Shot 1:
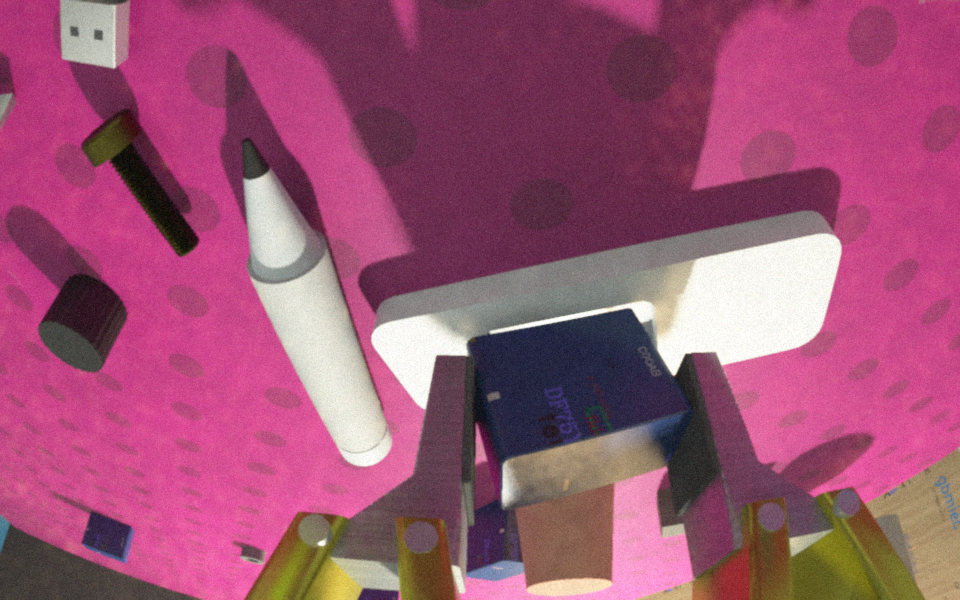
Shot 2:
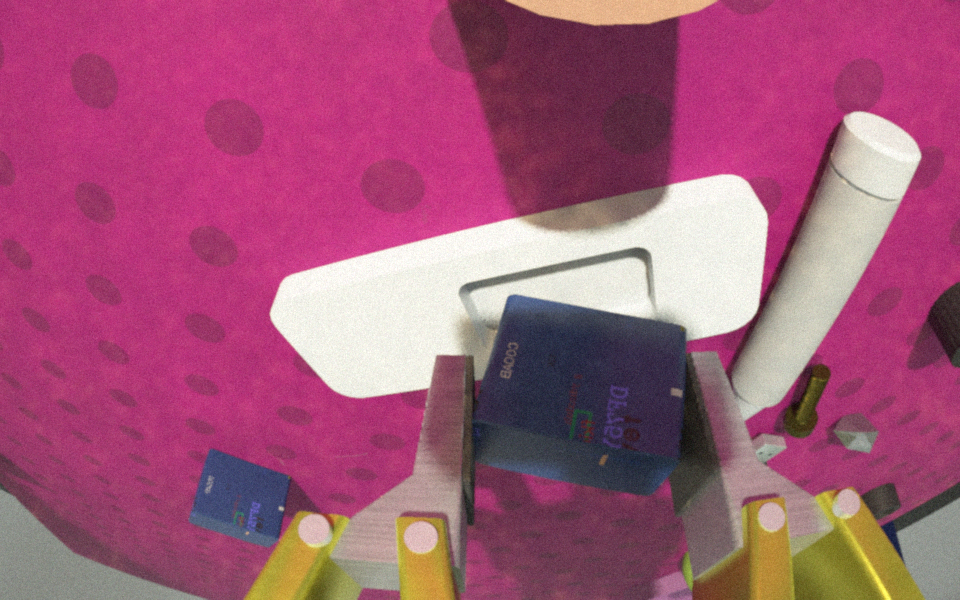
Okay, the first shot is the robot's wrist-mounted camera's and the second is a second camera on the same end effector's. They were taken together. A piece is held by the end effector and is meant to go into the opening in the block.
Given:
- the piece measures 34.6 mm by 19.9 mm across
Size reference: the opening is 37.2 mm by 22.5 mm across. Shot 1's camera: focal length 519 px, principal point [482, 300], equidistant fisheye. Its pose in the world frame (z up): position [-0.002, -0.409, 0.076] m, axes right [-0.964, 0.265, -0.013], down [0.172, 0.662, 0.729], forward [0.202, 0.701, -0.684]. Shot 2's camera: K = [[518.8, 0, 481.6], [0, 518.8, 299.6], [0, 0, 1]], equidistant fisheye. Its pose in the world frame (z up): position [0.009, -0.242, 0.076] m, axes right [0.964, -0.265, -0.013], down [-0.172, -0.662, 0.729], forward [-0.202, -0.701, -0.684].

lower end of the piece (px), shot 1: [550, 355]
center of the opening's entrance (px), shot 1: [573, 349]
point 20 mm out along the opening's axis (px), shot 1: [582, 430]
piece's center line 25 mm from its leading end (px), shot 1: [593, 456]
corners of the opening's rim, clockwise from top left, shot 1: [476, 333], [654, 298], [659, 362], [505, 390]
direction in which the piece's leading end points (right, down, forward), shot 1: [-0.23, -0.65, 0.73]
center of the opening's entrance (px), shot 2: [562, 305]
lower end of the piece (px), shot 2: [591, 338]
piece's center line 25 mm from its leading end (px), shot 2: [570, 454]
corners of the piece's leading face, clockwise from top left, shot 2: [506, 291], [689, 325], [662, 379], [505, 349]
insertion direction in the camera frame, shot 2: [0.01, -0.73, 0.68]
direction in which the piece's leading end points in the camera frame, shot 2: [0.25, -0.76, 0.60]
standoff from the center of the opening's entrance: 4.9 mm
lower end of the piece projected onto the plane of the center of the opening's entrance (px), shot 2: [588, 320]
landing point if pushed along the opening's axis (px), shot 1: [548, 336]
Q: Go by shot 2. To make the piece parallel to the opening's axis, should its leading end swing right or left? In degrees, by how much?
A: left, 15°
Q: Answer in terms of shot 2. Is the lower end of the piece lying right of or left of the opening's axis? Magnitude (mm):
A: right, 4.8 mm
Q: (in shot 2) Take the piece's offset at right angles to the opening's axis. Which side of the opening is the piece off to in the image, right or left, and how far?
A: Right, 4.8 mm
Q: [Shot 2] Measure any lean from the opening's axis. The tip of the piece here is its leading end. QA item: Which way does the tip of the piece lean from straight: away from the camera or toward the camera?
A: The tip leans 2° toward the camera.
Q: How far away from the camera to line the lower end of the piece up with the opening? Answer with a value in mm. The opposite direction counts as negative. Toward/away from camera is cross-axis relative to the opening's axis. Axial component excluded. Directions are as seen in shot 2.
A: -5.7
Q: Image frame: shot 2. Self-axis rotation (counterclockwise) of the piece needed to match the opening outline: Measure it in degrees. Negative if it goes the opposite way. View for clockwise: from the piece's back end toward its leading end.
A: 17
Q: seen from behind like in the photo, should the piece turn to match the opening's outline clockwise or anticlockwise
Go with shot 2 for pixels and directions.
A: anticlockwise
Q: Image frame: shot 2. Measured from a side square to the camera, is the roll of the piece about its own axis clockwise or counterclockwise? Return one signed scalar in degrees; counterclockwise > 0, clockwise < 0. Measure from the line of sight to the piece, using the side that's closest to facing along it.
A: -3
